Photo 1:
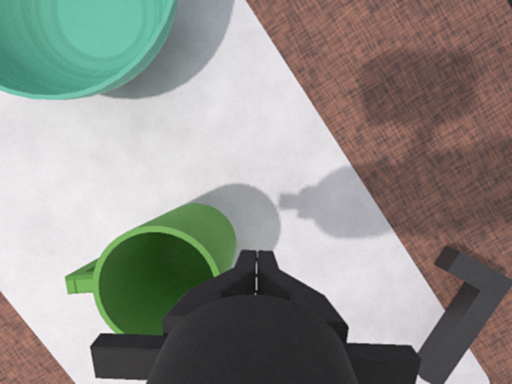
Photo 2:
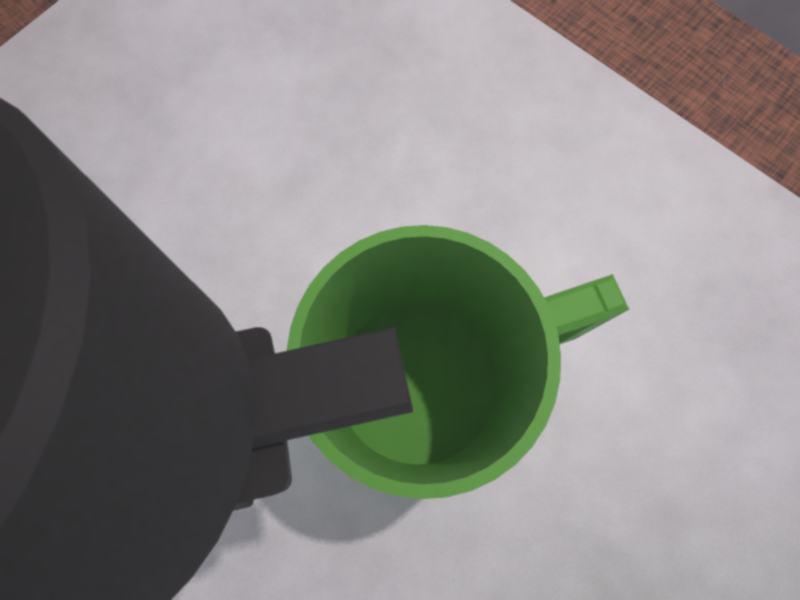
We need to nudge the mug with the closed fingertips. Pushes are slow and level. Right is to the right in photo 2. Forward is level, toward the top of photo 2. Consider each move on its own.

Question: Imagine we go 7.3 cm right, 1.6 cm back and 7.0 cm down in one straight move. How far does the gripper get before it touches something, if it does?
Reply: About 1.8 cm

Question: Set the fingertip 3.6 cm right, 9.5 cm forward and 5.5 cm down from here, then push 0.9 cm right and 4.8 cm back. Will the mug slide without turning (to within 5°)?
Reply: No.
